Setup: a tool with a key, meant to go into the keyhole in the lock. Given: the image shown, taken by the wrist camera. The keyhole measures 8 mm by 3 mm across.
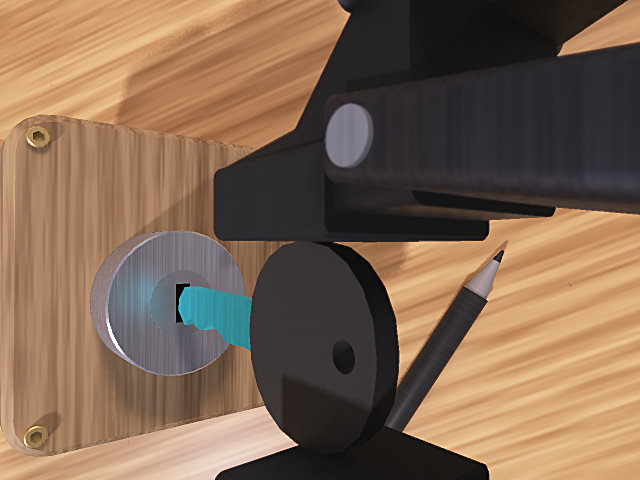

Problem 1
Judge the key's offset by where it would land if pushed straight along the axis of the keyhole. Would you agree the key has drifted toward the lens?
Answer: Yes
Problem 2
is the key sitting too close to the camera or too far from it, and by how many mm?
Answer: too close to the camera, 1 mm
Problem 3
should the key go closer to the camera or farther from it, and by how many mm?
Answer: farther from the camera, 1 mm
